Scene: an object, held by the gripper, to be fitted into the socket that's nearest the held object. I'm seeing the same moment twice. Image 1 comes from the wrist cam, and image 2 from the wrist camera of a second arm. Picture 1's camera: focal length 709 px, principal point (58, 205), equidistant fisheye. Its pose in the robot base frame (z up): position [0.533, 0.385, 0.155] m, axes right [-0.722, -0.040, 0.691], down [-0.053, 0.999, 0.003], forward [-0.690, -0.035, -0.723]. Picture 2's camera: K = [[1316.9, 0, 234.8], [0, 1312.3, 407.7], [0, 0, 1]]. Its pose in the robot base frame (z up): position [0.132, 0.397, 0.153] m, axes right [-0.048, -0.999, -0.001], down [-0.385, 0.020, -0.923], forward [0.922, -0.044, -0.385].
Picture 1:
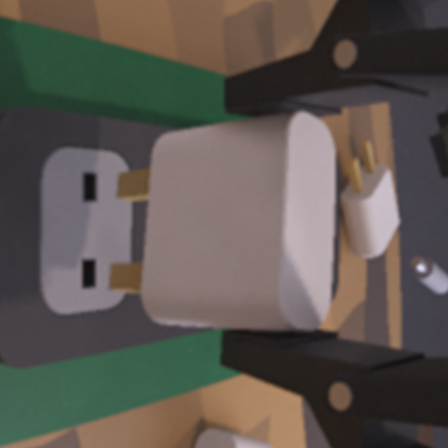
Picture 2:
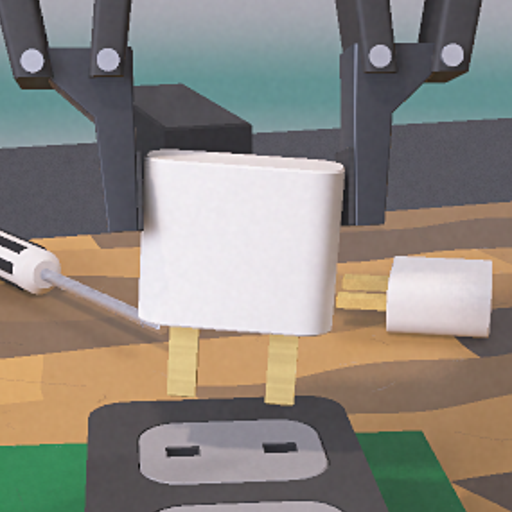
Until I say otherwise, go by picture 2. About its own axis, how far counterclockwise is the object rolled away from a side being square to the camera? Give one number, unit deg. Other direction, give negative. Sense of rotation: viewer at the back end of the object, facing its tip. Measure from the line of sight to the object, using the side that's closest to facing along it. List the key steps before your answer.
Across its tip, its midline runs from (167, 393) to (293, 404)
Square to the camera, that would run from (167, 395) to (293, 402)
So it's rolled about 4° clockwise
=> -4
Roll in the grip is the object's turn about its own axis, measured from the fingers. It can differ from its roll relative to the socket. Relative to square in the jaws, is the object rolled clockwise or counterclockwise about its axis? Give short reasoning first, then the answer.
Across its tip, its midline runs from (167, 393) to (293, 404)
Square in the fingers, that would run from (167, 397) to (292, 400)
So it's rolled about 10° clockwise
=> clockwise
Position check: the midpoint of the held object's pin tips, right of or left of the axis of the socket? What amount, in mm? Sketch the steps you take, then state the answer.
Tip at (230, 398), socket at (231, 449)
Gap along the axis ≈ 11.5 mm
Pushed straight in, it lands at (230, 445)
Its miss has a component of 1.0 px left
Scale that way ≈ 4.41 px/mm
Offset = 1.0 / 4.41 = 0.2 mm
=> left, 0.2 mm
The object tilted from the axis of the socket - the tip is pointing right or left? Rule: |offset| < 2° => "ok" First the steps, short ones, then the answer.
Tip at (230, 398)
50 mm back along its center line: (244, 175)
If it were straight, that would be at (229, 178)
The difference has a component of 14.6 px right
At about 4.74 px/mm, that's 14.6 / 4.74 = 3.1 mm
Its back end leans asin(3.1 / 50) = 4° that way, so its tip points left
=> left
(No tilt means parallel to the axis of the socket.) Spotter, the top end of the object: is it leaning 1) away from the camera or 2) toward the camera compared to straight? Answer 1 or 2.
1
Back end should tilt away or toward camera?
toward
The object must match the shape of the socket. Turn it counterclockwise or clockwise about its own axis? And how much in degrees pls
counterclockwise, 10°
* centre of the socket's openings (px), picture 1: (89, 230)
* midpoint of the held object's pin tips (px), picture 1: (117, 231)
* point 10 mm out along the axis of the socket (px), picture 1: (119, 231)
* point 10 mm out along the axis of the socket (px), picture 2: (231, 408)
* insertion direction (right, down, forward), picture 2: [0.00, 0.92, 0.39]
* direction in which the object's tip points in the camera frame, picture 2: [-0.06, 0.95, 0.31]
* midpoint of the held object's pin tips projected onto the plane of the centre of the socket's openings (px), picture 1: (83, 230)
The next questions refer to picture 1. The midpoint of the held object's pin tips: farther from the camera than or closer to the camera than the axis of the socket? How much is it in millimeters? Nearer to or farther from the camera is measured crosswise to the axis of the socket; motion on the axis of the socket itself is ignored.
closer, 2.2 mm
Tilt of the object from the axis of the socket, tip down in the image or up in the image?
down
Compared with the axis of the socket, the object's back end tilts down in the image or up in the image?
up
